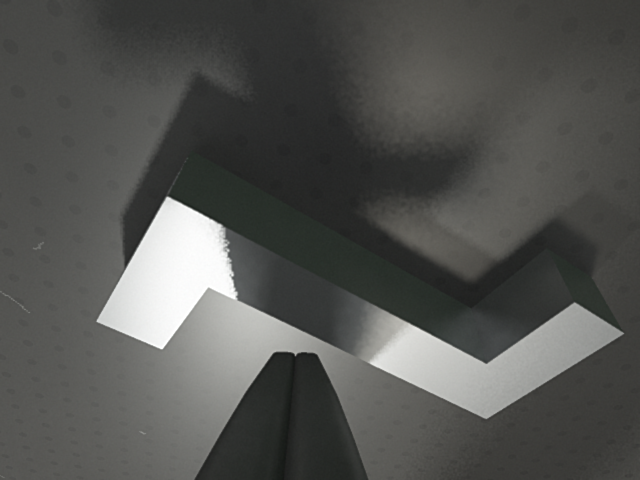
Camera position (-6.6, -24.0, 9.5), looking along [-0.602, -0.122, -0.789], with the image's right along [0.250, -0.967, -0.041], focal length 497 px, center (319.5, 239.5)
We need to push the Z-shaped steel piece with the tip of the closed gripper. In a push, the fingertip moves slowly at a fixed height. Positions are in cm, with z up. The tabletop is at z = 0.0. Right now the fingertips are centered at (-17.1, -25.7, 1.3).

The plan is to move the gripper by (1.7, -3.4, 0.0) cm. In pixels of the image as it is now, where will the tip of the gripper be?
(441, 352)

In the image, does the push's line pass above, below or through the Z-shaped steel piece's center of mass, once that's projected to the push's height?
Below it

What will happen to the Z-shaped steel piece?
It slides, and turns counterclockwise by about 15° (seen from above).
